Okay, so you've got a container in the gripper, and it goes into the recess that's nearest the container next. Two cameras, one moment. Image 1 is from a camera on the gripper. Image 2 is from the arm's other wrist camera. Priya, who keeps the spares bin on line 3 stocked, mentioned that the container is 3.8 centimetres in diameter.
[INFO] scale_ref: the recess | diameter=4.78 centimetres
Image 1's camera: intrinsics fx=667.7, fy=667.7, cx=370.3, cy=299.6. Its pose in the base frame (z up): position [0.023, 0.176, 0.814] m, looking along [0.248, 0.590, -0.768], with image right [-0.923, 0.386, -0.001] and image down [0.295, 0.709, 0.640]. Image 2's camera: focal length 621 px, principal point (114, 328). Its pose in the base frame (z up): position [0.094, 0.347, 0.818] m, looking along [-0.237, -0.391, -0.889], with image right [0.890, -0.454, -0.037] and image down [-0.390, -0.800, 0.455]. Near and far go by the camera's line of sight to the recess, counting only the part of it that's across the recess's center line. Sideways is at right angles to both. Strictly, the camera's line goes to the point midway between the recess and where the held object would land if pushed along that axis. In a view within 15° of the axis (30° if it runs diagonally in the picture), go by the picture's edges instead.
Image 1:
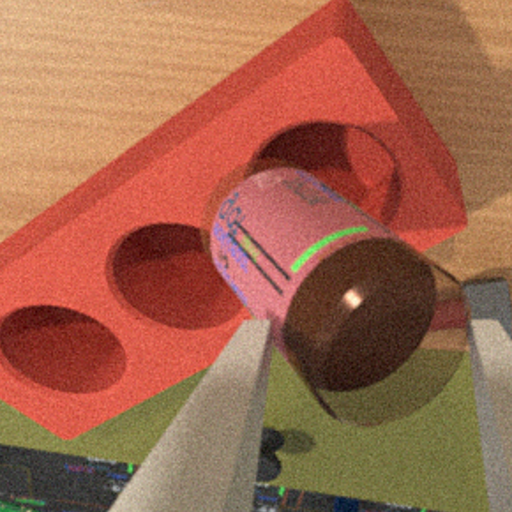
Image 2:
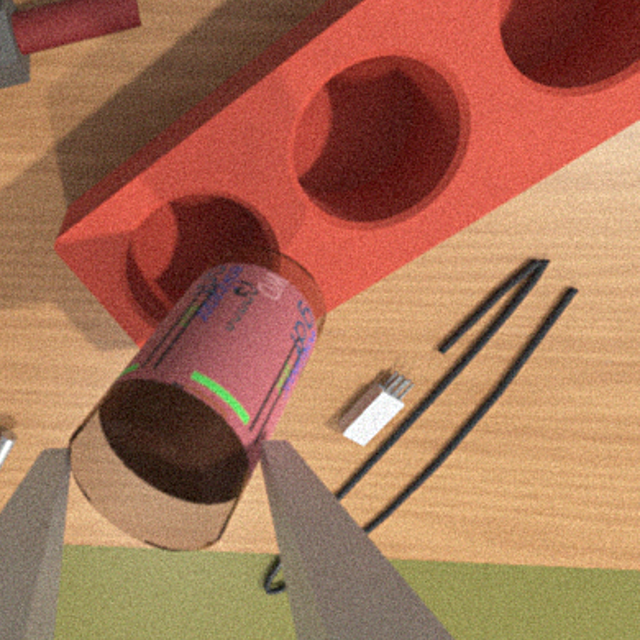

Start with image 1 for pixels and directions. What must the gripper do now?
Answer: Tilt the container's back end 25.7° left and 16.3° farther from the camera, pivoting on its leading end. Move the container 17.2 mm right. Then guide it straight in.
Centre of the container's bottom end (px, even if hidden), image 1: (263, 220)
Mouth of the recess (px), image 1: (325, 195)
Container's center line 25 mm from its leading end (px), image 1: (297, 253)
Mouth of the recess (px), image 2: (199, 268)
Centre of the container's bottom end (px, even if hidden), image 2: (262, 300)
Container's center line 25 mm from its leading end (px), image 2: (231, 349)
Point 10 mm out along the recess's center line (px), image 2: (201, 280)
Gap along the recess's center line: 19.5 mm
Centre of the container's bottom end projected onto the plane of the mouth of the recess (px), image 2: (252, 275)
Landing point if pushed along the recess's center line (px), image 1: (271, 186)

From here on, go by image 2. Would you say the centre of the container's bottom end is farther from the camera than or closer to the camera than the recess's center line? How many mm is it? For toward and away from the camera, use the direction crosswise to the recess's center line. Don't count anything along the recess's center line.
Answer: 8.0 mm farther
